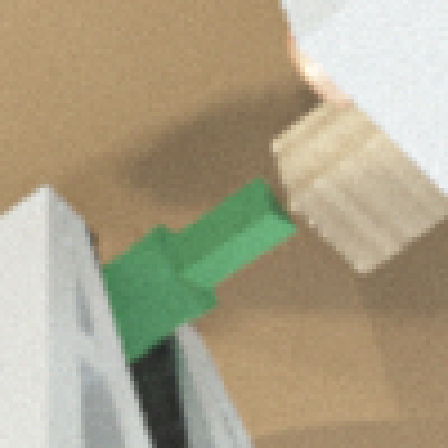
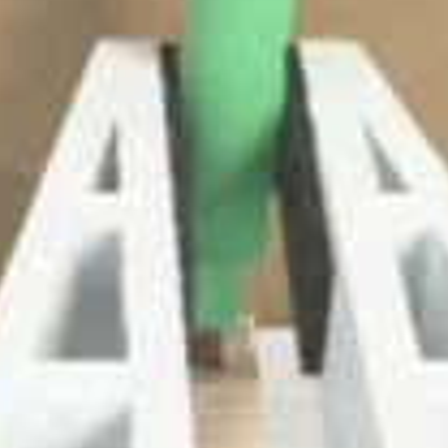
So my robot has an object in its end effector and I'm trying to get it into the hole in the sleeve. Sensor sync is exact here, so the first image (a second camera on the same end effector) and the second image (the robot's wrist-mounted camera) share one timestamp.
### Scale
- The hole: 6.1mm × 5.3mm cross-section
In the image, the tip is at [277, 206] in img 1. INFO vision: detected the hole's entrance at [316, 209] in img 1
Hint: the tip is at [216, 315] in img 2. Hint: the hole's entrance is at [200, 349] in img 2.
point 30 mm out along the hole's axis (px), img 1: [29, 423]
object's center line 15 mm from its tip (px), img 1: [123, 308]
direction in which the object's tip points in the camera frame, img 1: [0.75, -0.52, -0.40]
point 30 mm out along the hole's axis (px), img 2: [194, 67]
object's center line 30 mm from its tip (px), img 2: [236, 25]
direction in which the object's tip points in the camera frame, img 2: [-0.01, 0.79, 0.61]
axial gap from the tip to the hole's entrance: 2.4 mm
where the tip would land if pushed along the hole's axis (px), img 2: [216, 335]
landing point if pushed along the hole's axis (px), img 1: [302, 187]
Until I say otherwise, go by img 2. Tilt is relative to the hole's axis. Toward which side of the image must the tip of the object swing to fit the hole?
Right
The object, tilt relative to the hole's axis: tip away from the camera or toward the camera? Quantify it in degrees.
toward, 1 deg
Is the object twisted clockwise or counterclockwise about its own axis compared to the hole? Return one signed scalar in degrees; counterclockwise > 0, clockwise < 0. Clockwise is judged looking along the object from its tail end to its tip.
0
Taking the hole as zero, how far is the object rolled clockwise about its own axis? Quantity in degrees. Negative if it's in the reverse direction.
0
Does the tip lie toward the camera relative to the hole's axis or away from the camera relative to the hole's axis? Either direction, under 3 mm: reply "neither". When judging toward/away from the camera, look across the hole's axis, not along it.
neither
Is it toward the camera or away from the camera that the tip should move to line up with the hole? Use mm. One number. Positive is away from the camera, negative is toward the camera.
-1.6
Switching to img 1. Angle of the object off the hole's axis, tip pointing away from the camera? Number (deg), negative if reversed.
1
